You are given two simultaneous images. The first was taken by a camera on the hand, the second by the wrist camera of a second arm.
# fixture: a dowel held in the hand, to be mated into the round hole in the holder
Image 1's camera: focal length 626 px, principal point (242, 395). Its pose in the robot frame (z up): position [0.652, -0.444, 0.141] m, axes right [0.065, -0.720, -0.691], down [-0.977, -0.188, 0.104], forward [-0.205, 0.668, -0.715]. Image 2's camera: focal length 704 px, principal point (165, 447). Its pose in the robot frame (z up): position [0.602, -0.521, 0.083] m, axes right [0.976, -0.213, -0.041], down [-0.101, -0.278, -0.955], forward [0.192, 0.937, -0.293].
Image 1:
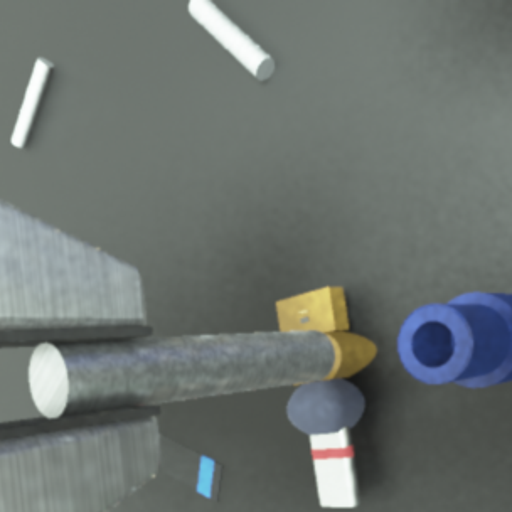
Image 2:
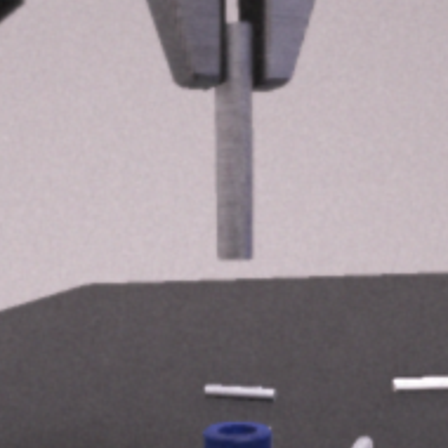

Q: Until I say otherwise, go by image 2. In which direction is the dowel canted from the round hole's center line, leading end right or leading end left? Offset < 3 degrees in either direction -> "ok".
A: ok
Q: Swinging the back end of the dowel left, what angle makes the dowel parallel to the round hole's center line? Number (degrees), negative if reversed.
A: 0
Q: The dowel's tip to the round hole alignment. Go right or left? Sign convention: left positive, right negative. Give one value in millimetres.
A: 0.0
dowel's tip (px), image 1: (314, 355)
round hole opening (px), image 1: (432, 344)
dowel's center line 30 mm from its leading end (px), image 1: (113, 374)
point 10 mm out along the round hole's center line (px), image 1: (401, 347)
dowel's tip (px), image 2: (235, 260)
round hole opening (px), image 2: (237, 429)
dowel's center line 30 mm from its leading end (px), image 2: (233, 71)
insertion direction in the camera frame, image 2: [0.04, 0.96, 0.29]
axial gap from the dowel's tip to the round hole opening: 31.3 mm
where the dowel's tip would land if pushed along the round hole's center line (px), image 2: (237, 429)
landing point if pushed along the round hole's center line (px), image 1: (432, 344)
